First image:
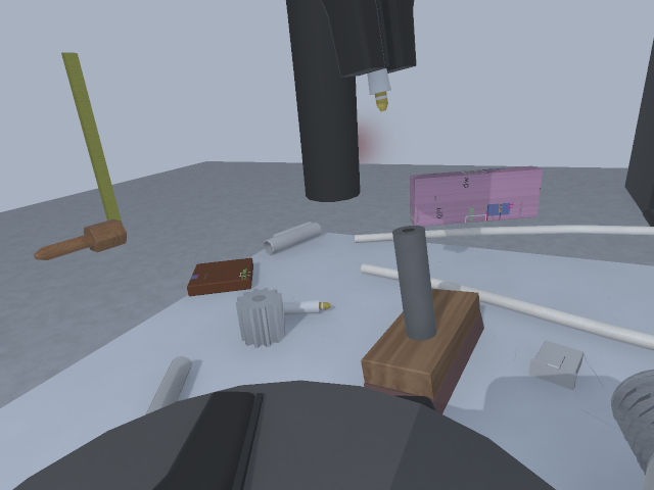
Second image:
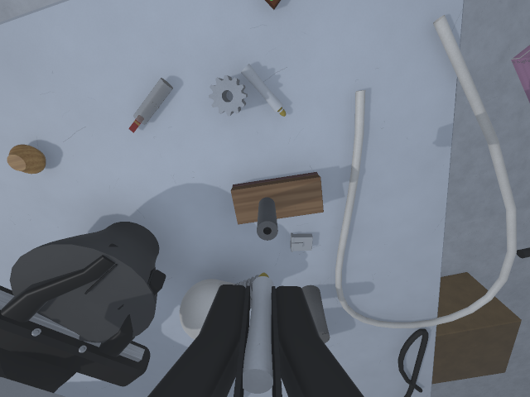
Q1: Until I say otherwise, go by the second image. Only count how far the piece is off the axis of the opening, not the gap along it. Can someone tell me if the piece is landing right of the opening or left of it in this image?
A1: It's landing left of it.

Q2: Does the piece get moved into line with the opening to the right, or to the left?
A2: right

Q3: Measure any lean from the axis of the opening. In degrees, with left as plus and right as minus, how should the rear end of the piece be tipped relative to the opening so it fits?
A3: -2°

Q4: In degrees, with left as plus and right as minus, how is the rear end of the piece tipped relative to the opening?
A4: +2°

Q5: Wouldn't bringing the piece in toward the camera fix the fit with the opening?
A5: No
